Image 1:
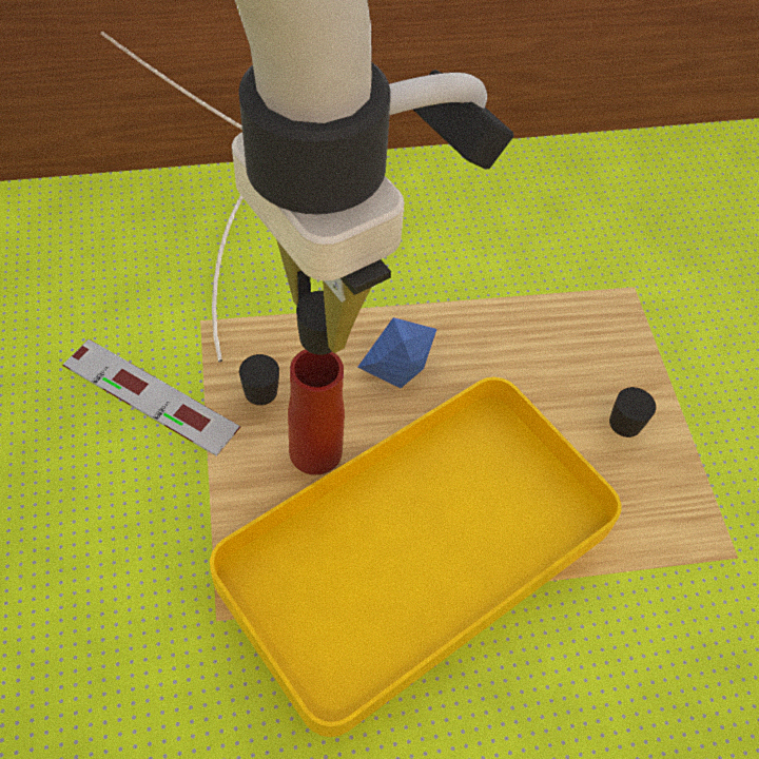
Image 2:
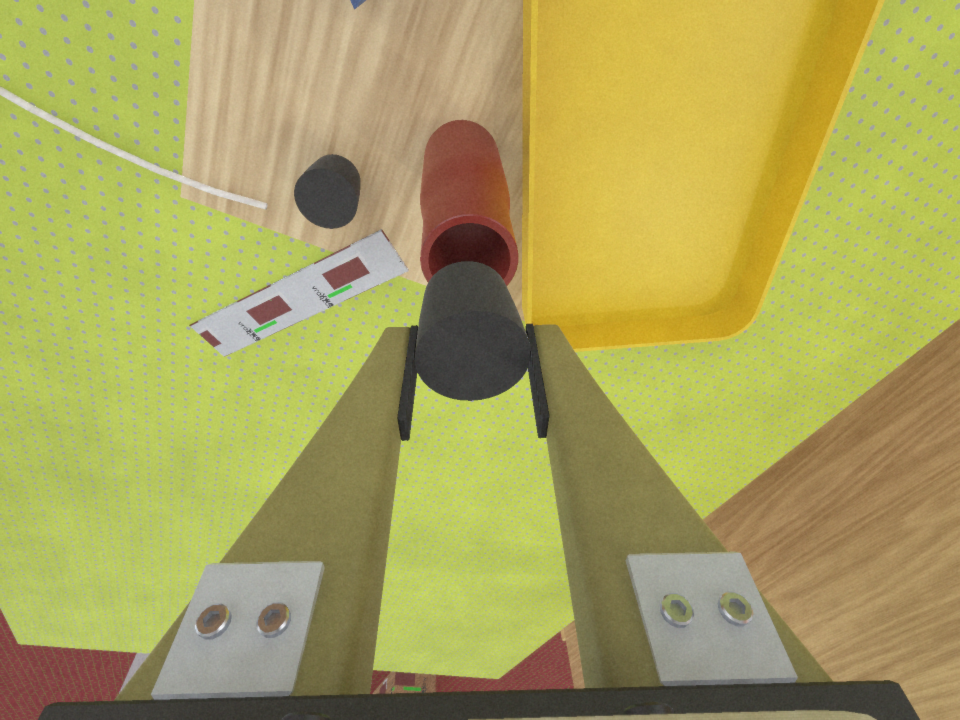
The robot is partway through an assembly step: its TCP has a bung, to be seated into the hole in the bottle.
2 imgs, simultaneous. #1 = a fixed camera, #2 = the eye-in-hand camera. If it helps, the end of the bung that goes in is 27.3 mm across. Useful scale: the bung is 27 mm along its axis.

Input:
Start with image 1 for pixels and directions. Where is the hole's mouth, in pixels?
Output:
(316, 368)
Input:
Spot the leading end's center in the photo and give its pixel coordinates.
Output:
(320, 337)
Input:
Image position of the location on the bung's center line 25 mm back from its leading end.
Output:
(321, 313)
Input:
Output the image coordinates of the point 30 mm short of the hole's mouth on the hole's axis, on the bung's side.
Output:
(317, 340)
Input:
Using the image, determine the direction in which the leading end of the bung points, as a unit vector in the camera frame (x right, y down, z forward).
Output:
[-0.08, 0.53, 0.84]
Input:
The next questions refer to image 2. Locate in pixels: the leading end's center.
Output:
(466, 298)
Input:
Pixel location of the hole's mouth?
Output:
(469, 261)
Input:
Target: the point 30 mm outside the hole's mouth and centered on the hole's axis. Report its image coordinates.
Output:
(473, 312)
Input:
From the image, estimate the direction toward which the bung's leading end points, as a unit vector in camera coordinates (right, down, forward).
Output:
[-0.09, -0.65, 0.76]
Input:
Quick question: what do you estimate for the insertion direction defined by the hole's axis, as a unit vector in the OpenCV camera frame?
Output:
[-0.05, -0.65, 0.76]
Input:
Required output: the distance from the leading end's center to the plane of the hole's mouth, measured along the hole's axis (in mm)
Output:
28 mm
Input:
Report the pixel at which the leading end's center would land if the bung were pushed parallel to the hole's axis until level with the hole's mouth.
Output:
(463, 253)
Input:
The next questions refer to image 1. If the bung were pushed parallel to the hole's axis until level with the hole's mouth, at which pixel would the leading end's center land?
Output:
(319, 364)
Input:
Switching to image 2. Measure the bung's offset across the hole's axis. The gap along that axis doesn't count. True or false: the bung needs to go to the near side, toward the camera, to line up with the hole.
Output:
False
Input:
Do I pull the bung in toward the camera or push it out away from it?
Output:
Push it out away from the camera, 3 mm.
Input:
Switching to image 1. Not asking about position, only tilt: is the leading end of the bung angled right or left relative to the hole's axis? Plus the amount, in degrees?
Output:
Left, 1 deg
